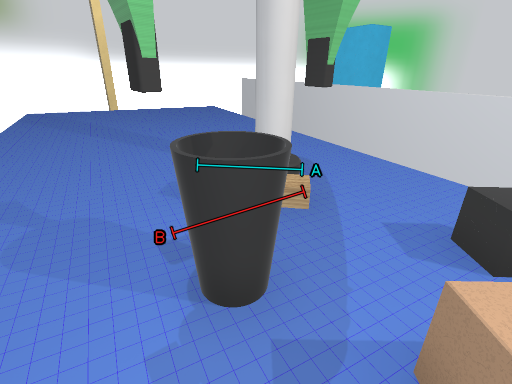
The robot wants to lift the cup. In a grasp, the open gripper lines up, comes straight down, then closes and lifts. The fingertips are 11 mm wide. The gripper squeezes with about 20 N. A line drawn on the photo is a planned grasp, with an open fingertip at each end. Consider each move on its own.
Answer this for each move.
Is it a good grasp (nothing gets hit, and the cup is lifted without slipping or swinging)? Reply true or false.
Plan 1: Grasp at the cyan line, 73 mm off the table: false
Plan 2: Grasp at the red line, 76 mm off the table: false
